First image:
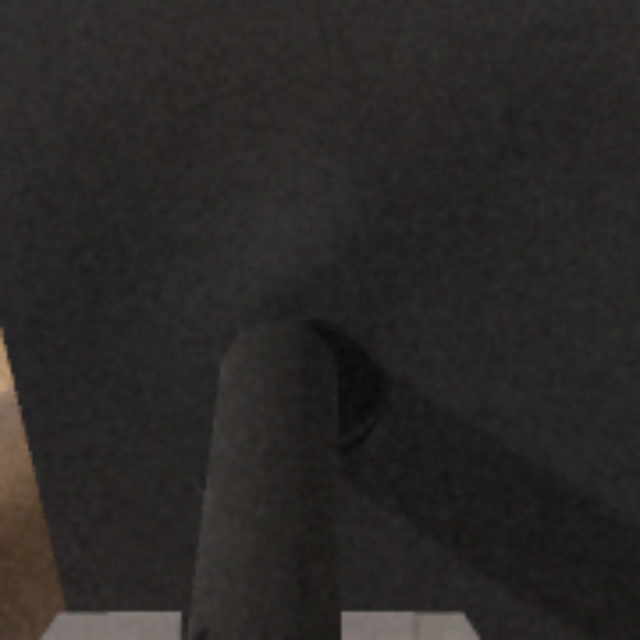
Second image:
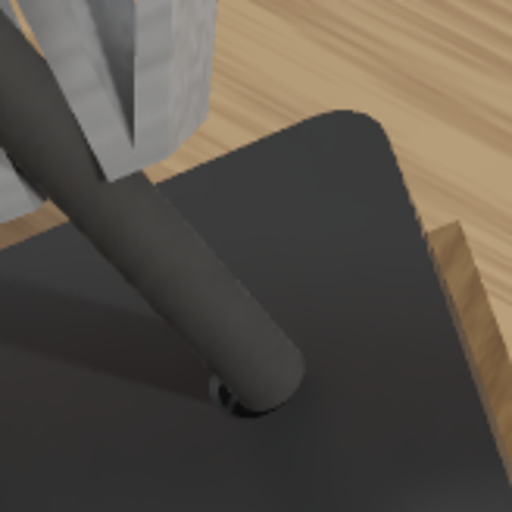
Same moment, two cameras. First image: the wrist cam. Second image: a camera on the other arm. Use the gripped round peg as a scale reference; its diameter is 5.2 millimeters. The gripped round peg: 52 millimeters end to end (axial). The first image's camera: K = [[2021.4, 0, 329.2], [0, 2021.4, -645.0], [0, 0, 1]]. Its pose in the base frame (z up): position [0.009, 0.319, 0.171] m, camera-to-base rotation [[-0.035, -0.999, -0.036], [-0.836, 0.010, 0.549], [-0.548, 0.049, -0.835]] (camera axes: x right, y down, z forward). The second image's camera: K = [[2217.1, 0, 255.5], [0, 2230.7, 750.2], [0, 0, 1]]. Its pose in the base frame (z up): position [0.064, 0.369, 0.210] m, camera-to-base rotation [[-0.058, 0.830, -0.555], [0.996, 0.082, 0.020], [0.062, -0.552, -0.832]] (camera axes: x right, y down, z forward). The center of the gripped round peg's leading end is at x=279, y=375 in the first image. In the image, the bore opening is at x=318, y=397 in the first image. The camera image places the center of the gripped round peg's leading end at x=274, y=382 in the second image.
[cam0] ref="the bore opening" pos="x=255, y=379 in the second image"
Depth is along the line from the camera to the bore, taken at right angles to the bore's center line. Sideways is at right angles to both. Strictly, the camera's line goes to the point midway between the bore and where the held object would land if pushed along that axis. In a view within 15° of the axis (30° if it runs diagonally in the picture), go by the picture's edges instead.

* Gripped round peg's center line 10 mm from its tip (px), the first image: x=272, y=486
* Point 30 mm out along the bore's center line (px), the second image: x=82, y=63
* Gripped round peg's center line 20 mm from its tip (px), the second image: x=111, y=201
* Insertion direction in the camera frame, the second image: [0.33, 0.45, 0.83]
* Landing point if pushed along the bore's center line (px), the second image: x=277, y=387
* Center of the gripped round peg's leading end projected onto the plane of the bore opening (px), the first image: x=281, y=370
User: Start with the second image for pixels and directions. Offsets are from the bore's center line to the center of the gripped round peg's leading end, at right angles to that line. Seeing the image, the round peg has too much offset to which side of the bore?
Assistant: The right
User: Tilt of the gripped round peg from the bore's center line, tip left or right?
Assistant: Right
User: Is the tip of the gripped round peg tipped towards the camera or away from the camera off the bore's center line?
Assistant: Towards
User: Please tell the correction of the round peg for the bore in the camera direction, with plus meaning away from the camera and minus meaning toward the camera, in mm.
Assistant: +1.6 mm
